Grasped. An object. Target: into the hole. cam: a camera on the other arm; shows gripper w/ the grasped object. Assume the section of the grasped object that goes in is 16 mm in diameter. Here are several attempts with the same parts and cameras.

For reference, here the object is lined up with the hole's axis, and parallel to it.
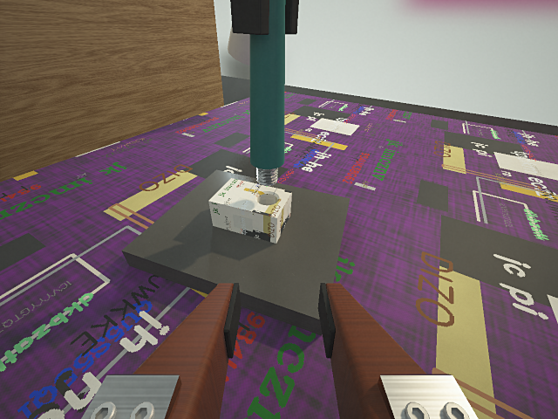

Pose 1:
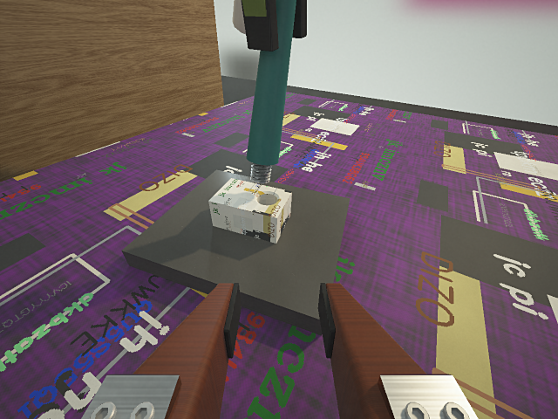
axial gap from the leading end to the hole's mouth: 12.3 mm

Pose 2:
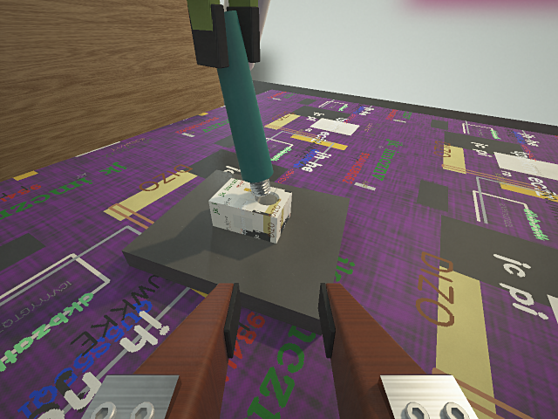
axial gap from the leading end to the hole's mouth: 2.5 mm

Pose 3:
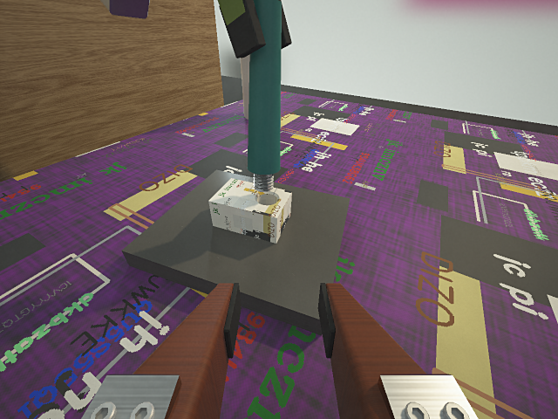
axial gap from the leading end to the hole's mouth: 7.7 mm
